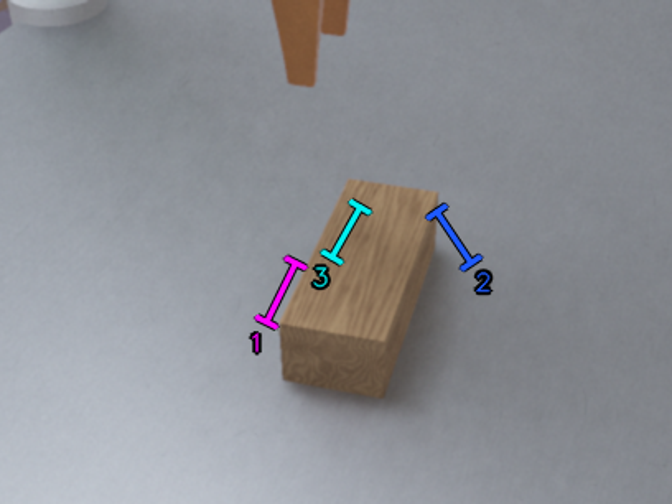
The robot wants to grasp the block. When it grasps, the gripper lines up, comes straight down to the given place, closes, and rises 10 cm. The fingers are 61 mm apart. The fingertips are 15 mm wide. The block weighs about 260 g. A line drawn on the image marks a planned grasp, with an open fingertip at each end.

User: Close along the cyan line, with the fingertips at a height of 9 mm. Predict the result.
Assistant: A finger hits the block on the way in.
